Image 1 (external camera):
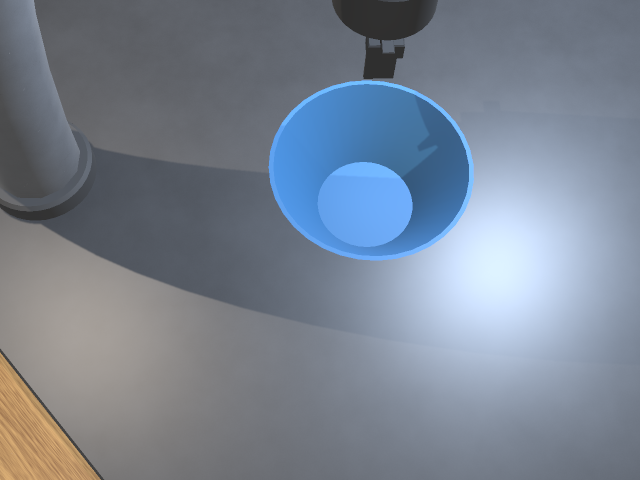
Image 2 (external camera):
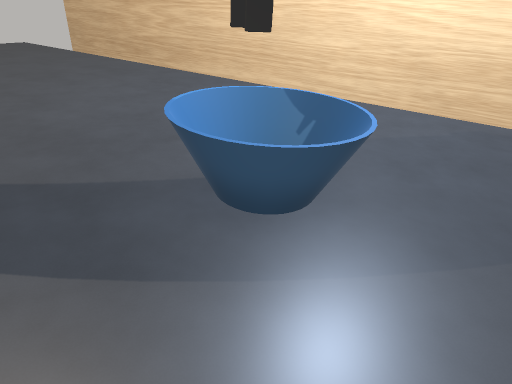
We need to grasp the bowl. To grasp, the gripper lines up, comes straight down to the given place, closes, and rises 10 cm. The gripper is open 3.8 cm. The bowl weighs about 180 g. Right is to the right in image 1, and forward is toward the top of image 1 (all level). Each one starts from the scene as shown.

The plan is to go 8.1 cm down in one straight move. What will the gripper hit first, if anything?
Nothing

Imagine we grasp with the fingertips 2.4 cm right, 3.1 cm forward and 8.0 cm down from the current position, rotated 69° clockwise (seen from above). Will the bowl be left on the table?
Yes.

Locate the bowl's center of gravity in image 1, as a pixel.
(367, 188)

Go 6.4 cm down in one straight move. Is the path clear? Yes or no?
Yes

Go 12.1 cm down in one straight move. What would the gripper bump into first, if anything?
The bowl
